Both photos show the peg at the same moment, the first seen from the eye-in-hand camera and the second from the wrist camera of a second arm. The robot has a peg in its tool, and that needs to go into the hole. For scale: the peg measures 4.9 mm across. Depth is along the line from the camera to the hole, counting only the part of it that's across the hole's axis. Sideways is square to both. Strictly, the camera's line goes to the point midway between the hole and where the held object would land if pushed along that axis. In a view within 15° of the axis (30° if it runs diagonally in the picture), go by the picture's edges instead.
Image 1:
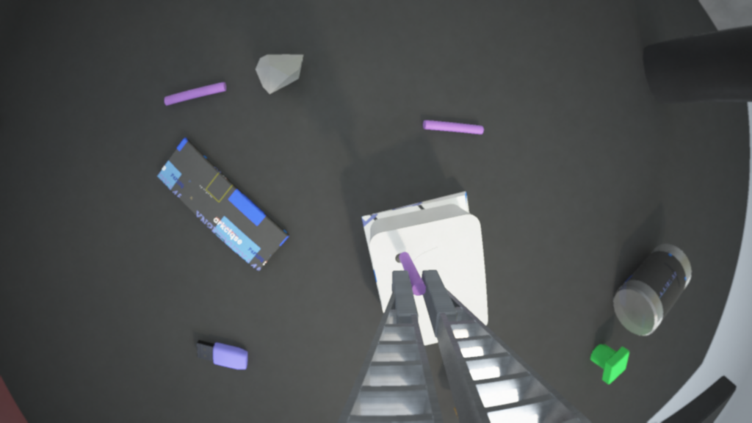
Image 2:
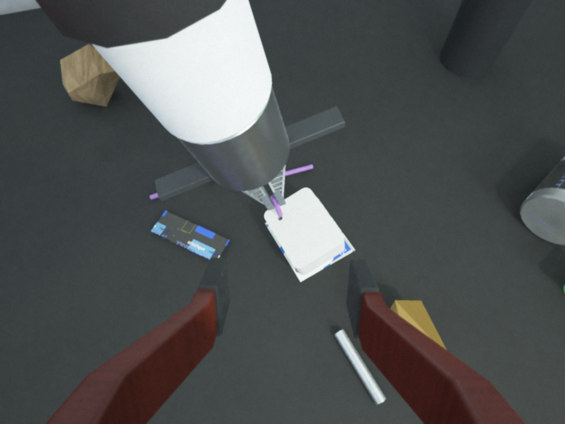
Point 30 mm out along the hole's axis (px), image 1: (407, 286)
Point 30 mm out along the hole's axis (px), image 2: (273, 205)
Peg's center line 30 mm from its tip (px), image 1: (415, 281)
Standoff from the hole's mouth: 2.8 mm
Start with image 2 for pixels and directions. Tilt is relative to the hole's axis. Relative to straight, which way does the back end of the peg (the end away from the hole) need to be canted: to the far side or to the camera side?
Camera side
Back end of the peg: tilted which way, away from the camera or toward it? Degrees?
Away from the camera, 2°
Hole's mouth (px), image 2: (280, 217)
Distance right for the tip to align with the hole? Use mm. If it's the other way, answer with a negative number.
-1.8
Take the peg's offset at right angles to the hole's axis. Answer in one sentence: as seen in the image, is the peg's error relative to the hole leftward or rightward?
Its error is rightward.
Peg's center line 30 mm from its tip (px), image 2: (274, 200)
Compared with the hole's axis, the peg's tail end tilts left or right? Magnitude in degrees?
Right, 2°
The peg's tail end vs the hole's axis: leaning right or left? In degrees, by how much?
Right, 2°
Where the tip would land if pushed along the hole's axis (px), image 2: (281, 215)
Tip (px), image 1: (404, 256)
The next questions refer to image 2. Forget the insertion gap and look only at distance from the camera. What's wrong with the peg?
Too far from the camera.
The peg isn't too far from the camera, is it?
Yes, it is.
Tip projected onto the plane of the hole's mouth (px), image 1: (403, 254)
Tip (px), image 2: (280, 214)
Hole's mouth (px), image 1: (400, 258)
